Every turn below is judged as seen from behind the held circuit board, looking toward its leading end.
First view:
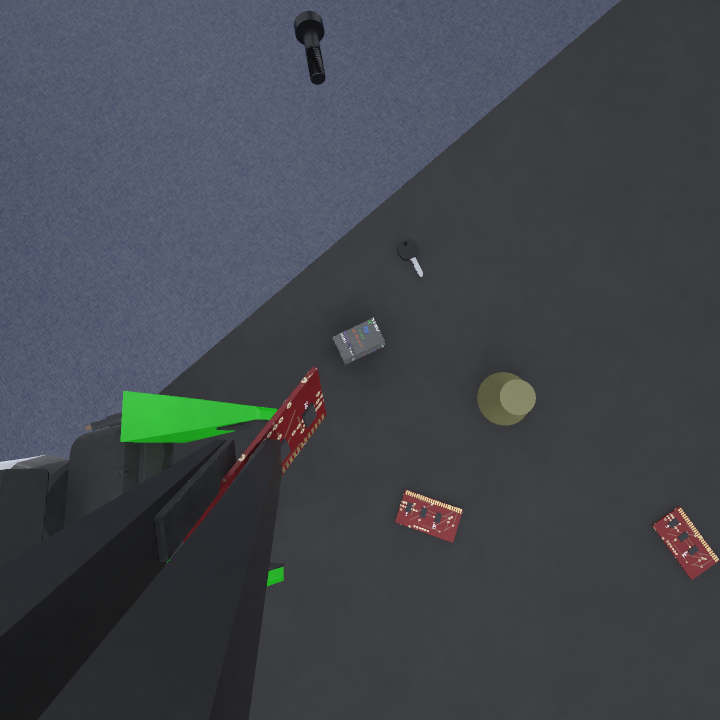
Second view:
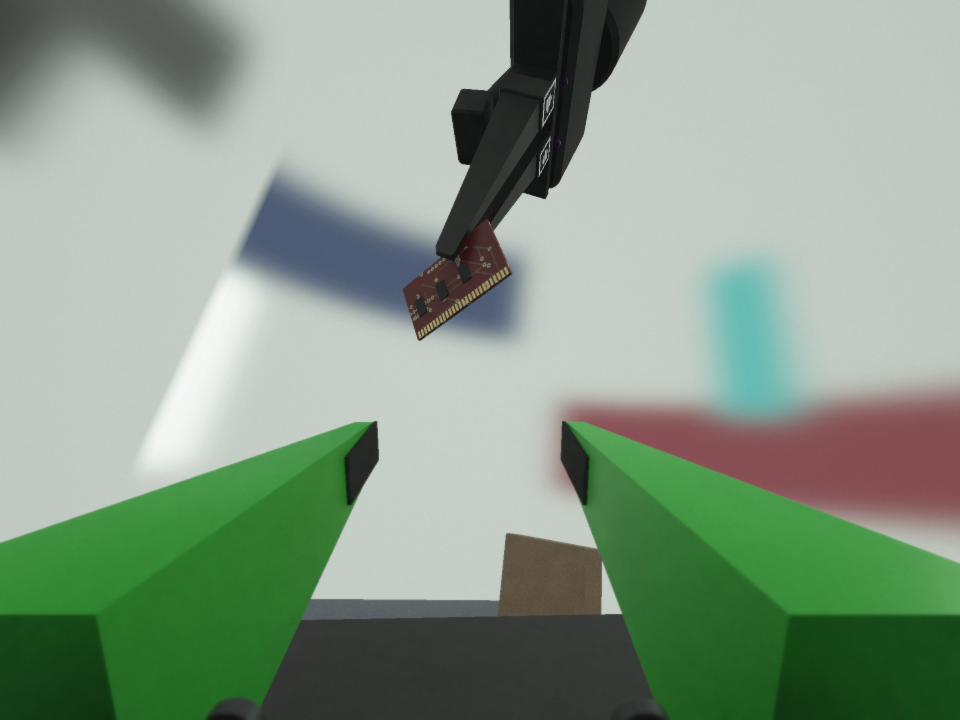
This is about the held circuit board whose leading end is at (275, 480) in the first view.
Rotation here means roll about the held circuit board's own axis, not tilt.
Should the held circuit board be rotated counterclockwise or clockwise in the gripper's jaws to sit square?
Counterclockwise
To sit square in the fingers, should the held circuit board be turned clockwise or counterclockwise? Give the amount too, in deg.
31° counterclockwise
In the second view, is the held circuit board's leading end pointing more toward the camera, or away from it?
Toward
